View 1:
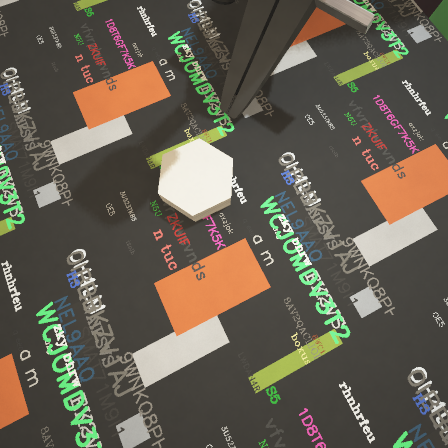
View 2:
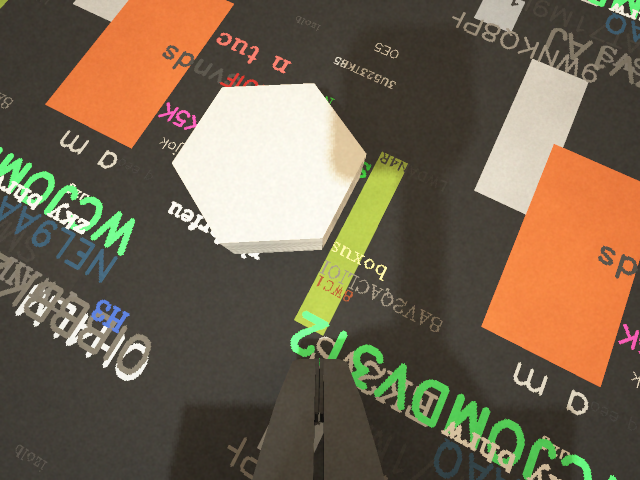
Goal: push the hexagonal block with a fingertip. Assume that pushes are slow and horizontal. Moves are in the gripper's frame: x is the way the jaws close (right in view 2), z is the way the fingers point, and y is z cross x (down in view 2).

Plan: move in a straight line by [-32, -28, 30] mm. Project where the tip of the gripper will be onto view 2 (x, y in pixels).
[219, 224]

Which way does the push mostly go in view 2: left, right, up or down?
up

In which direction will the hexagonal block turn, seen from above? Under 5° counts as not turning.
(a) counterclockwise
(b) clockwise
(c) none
b
